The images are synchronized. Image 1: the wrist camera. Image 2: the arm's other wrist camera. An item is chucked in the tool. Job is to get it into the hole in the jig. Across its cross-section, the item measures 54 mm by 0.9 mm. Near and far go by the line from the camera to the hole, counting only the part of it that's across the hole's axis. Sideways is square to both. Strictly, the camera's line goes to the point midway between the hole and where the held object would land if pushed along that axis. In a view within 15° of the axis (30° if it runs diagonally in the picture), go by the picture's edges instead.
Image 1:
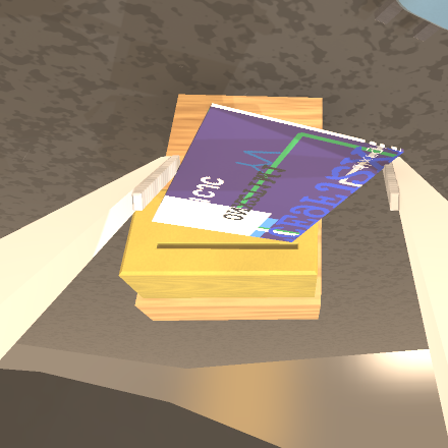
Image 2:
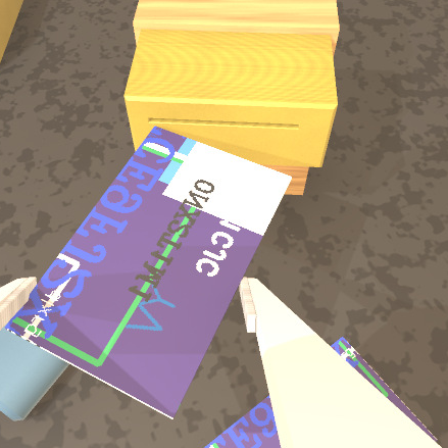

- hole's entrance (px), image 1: (228, 245)
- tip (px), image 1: (225, 231)
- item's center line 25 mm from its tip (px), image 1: (244, 209)
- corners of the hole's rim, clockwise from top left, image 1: (158, 243), (297, 243), (297, 248), (157, 248)
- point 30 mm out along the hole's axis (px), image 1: (219, 219)
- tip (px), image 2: (220, 150)
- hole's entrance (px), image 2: (222, 123)
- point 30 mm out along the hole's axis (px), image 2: (217, 189)
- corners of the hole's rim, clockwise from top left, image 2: (149, 118), (297, 124), (297, 128), (150, 122)
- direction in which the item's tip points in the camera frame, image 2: [0.44, -0.73, 0.52]
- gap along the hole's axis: 0.012 m
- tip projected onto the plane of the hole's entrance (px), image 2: (222, 127)
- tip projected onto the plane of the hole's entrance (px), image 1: (228, 240)
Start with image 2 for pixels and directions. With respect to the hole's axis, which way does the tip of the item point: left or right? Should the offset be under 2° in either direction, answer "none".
right
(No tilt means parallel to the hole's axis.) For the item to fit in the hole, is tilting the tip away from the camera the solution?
Yes
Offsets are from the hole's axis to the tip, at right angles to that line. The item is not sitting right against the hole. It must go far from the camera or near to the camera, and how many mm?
Near to the camera, by 2 mm.
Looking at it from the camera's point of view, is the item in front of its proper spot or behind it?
behind
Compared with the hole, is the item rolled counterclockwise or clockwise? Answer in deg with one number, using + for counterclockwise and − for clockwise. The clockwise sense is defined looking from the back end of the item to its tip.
-1
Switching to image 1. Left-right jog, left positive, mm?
1 mm
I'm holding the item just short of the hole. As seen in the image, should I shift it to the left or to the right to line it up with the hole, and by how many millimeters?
To the left, 1 mm
